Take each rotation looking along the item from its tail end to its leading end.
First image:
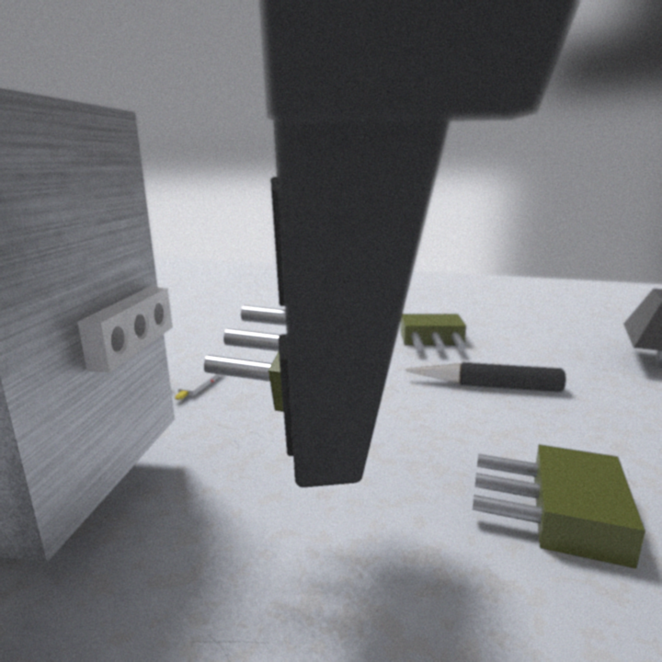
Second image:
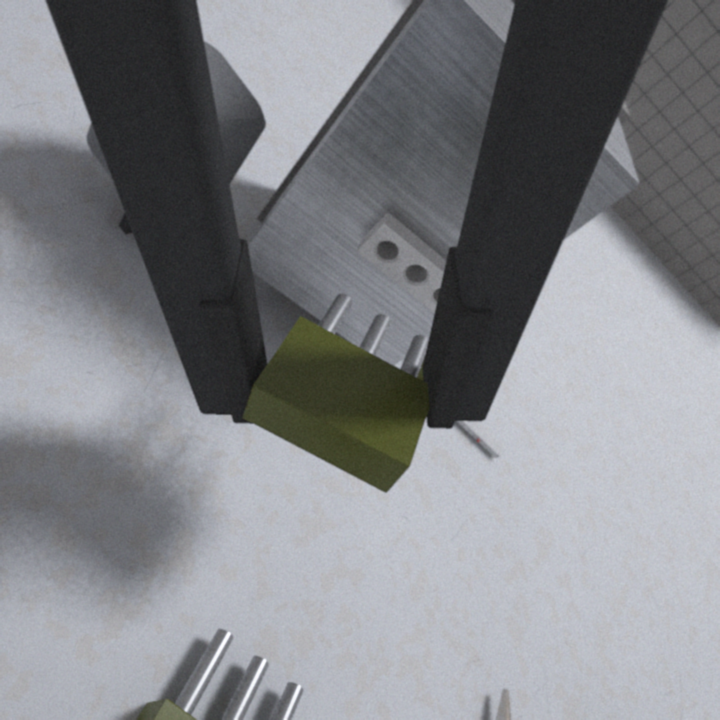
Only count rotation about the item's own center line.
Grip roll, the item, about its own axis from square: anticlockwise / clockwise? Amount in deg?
18.7° clockwise
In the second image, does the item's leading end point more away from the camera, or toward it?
away
